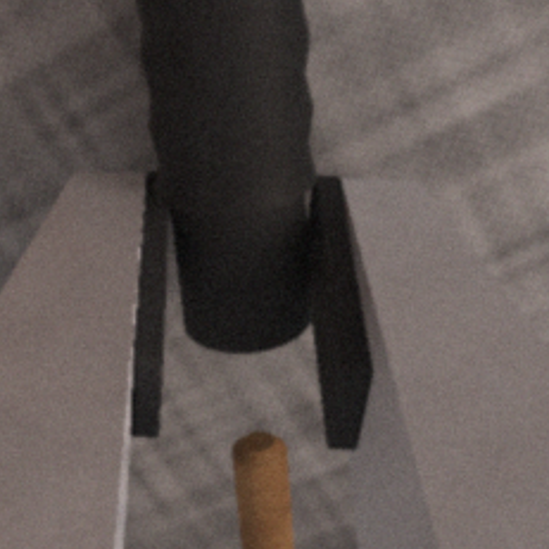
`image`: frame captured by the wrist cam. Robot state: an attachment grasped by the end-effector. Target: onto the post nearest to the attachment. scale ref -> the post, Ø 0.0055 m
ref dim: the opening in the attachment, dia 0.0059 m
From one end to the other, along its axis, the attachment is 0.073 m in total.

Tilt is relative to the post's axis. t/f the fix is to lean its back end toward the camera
true

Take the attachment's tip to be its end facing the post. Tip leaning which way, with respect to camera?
Toward the camera.

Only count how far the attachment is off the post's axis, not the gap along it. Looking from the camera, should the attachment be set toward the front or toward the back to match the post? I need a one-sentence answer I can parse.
It should be set toward the front.

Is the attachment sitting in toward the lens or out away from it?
out

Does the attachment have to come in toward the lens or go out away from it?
in
